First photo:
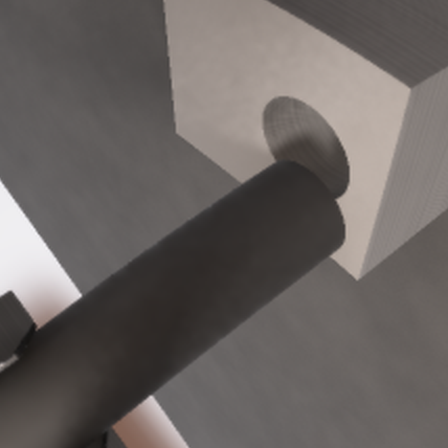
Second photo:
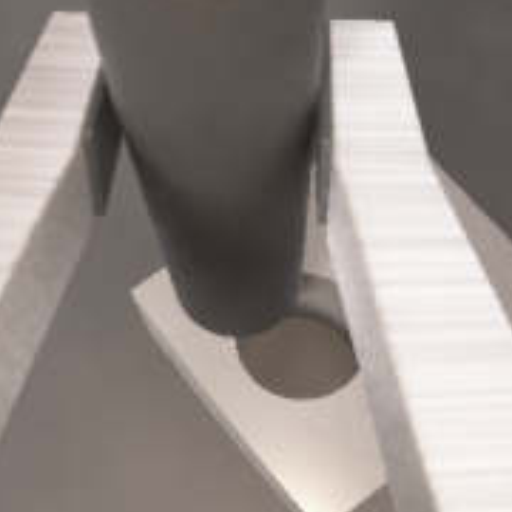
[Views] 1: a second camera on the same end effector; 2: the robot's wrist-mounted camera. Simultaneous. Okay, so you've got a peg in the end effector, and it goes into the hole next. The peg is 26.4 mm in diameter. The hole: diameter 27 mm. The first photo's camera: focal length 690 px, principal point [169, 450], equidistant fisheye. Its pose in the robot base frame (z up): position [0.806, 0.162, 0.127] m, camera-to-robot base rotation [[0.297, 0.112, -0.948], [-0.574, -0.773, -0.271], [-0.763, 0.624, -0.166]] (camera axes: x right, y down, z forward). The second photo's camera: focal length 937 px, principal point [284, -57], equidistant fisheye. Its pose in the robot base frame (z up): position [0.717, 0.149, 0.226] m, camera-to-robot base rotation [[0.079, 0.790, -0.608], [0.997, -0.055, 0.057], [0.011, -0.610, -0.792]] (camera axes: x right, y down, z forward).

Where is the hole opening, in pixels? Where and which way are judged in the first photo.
[304, 149]
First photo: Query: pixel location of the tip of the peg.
[305, 206]
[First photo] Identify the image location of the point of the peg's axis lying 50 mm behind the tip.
[146, 323]
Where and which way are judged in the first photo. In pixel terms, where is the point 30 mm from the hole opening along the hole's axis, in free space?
[204, 216]
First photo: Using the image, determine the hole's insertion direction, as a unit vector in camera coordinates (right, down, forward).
[0.76, -0.62, 0.17]
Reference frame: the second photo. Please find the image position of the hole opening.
[302, 335]
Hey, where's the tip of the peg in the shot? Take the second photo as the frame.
[237, 276]
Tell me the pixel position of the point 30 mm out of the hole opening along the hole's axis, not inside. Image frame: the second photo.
[307, 295]
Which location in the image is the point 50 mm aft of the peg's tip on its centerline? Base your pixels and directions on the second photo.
[226, 183]
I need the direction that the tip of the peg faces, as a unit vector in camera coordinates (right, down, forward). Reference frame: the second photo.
[-0.01, 0.61, 0.79]
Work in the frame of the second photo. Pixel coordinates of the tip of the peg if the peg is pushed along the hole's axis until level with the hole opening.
[237, 276]
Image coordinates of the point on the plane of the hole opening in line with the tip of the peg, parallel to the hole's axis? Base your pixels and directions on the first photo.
[305, 206]
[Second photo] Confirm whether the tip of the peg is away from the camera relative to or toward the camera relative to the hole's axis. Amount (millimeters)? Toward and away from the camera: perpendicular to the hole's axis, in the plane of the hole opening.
Away, 12.8 mm
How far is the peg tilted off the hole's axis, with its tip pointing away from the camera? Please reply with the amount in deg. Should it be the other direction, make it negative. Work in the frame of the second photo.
0
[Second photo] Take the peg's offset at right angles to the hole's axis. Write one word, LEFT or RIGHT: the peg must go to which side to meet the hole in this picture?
RIGHT
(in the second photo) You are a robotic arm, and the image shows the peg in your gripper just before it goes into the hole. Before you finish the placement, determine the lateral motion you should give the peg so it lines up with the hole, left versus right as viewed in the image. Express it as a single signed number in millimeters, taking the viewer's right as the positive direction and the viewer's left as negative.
+13.1 mm
